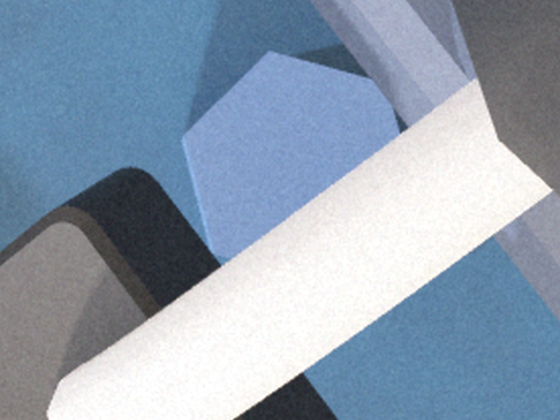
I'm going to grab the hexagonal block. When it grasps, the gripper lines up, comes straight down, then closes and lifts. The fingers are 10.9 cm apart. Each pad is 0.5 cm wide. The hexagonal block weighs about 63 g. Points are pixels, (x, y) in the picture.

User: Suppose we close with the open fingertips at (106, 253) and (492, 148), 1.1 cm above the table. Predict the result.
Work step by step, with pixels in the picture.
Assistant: Way in: clear.
The fingers overlap it by 1.6 cm from their tips.
Width at the pads: 5.4 cm
Once gripped, the pads press on it head-on.
Weight: about 63 g
Center of mass: (295, 169), 0.8 cm horizontally from the middle of where it's gripped
The pads can hold that.
Answer: It's held firmly, and lifts cleanly.
